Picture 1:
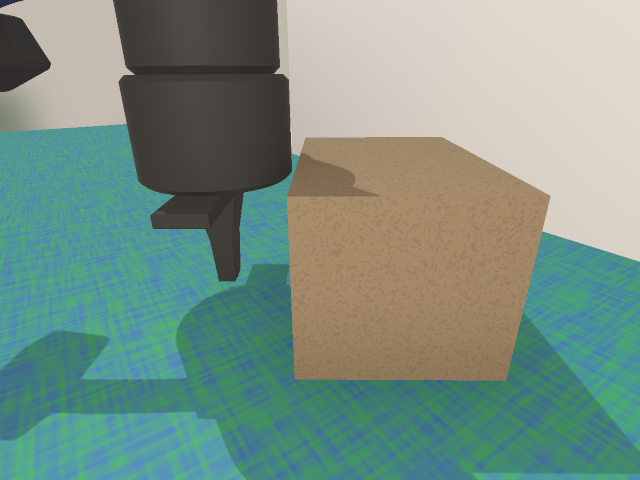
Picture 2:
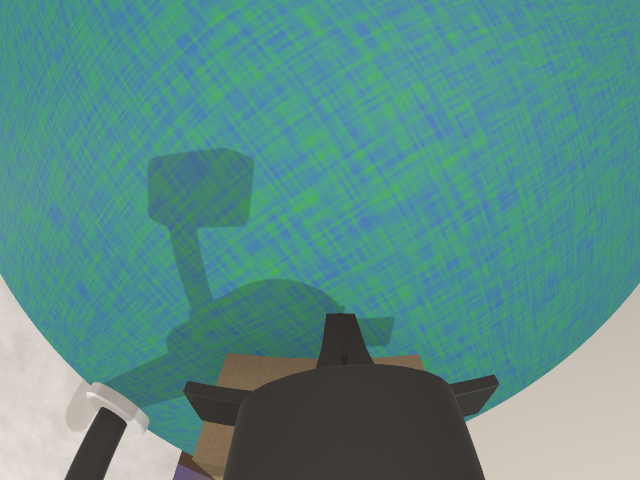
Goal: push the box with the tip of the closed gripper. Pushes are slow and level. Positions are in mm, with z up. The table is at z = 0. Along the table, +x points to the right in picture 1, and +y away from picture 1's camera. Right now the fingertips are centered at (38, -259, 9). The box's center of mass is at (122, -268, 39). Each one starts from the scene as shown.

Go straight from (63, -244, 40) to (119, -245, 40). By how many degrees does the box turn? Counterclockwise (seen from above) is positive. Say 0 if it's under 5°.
-17

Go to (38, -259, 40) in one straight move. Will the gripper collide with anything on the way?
No

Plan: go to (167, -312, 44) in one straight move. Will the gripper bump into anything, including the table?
Yes

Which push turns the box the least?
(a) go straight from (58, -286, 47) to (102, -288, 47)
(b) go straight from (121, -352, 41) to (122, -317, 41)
(b)

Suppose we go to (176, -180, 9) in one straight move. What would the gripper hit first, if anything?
The box
